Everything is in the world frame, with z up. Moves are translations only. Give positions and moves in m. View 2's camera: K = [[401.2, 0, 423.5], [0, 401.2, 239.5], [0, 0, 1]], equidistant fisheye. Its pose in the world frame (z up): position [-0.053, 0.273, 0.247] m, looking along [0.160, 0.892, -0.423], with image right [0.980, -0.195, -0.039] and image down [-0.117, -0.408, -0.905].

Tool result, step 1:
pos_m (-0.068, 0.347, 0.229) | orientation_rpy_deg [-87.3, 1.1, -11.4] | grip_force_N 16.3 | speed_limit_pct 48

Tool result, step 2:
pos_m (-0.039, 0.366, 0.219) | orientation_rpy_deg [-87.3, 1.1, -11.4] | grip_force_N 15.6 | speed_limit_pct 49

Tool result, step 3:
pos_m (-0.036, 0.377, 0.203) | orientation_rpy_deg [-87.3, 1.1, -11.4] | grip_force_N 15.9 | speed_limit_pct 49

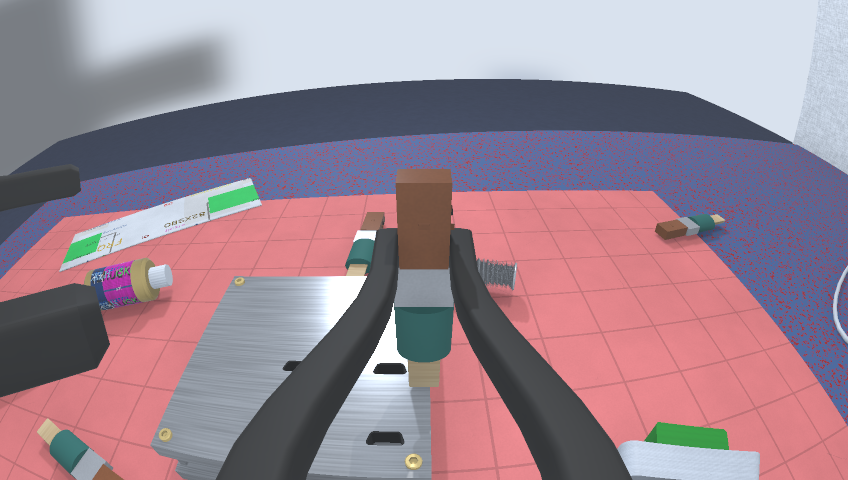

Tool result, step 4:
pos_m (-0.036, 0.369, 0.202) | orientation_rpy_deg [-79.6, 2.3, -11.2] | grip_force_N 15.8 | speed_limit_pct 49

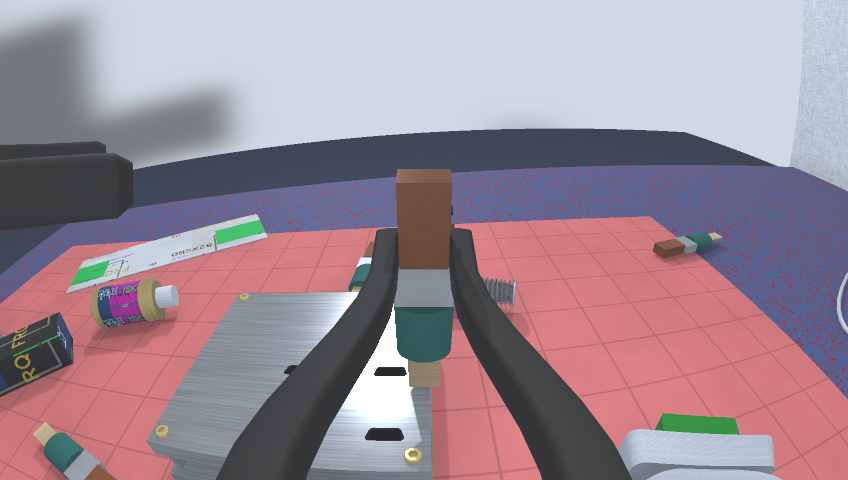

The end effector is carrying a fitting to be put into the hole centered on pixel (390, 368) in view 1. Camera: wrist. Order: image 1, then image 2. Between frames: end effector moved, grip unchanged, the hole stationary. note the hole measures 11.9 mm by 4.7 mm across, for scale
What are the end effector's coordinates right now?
(-0.036, 0.369, 0.202)

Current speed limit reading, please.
49%

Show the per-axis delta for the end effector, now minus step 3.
(0.000, -0.008, -0.001)

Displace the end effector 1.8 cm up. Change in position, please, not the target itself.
(0.000, 0.000, 0.018)
